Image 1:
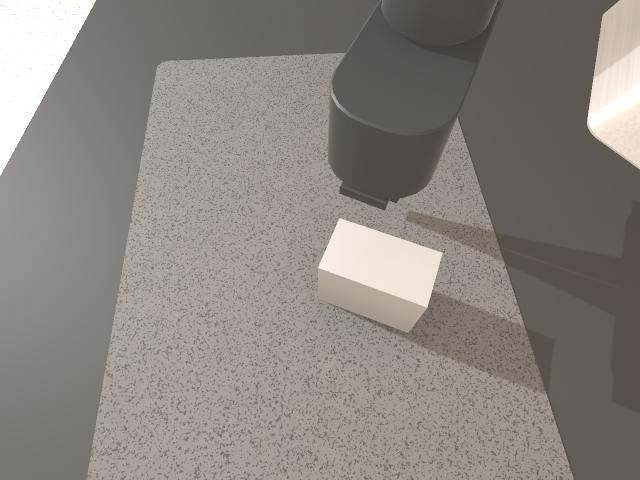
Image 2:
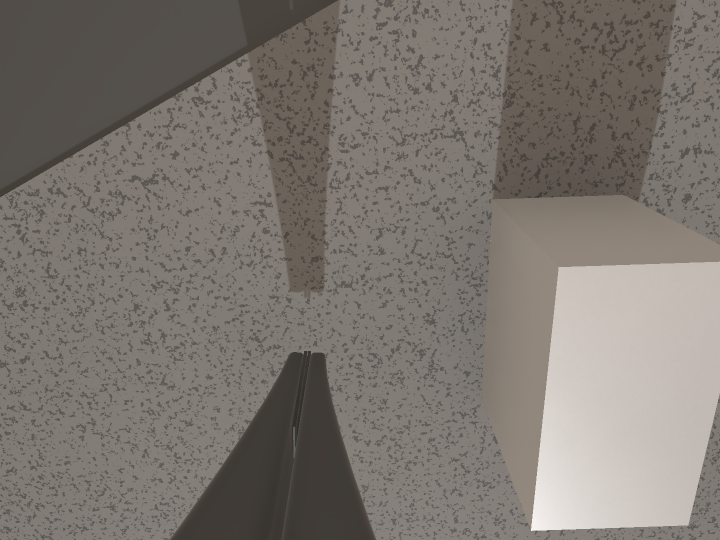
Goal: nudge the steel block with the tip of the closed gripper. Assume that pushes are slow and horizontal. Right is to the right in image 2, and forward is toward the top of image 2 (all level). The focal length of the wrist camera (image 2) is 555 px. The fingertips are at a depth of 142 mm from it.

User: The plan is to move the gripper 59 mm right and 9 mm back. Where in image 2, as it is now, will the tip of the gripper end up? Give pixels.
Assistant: (534, 408)

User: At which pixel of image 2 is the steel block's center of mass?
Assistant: (581, 347)

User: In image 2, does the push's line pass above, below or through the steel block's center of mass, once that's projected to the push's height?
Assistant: Below it

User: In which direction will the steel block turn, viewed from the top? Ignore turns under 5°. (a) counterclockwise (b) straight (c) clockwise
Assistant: a
